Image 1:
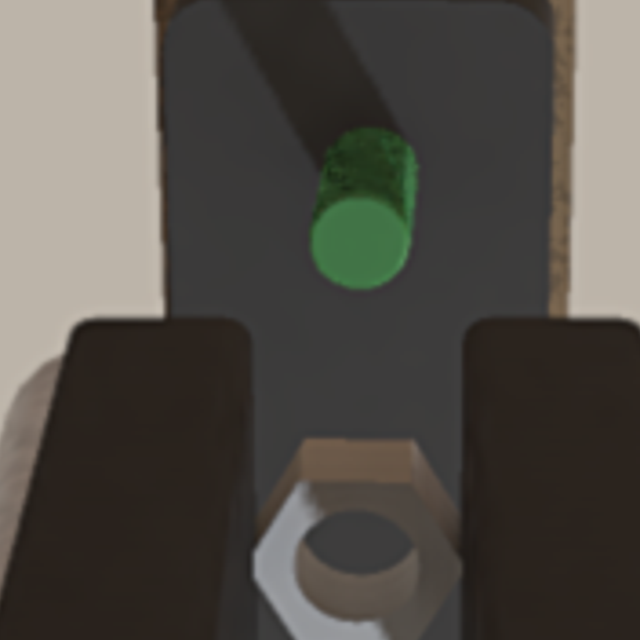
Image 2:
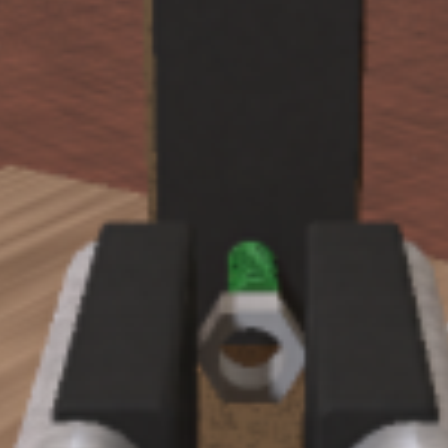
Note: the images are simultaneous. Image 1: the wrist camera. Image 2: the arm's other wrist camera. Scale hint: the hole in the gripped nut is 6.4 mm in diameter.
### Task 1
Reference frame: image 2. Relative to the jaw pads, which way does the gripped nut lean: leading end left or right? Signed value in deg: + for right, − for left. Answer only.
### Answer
-2

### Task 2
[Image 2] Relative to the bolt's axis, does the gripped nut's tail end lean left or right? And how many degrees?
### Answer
left, 1°

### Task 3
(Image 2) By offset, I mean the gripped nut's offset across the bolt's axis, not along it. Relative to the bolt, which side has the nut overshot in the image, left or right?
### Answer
Left

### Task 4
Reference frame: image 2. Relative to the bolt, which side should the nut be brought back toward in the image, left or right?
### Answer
Right

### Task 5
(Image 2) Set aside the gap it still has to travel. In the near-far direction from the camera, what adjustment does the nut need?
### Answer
Move it farther from the camera.

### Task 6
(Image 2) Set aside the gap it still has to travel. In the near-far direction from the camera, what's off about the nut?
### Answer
It's too near the camera.

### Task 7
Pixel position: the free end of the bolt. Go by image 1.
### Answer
(358, 242)

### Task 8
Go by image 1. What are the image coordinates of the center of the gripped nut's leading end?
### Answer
(360, 520)

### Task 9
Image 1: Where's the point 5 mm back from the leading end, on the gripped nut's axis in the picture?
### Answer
(356, 566)

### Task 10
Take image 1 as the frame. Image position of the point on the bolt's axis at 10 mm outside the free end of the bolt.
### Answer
(348, 306)

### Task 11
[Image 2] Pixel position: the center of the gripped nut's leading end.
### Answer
(250, 337)

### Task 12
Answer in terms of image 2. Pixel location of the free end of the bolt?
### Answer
(255, 303)

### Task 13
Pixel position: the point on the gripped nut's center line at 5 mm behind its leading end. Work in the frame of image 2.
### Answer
(251, 357)

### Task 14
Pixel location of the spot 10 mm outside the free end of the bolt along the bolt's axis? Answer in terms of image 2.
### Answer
(258, 339)

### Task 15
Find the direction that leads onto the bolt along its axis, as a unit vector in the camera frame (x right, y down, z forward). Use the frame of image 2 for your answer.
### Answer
[-0.05, -0.37, 0.93]

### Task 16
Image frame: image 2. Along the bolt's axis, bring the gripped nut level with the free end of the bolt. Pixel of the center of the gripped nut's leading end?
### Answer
(242, 251)

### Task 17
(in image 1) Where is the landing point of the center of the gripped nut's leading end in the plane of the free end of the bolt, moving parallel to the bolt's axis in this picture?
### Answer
(382, 345)
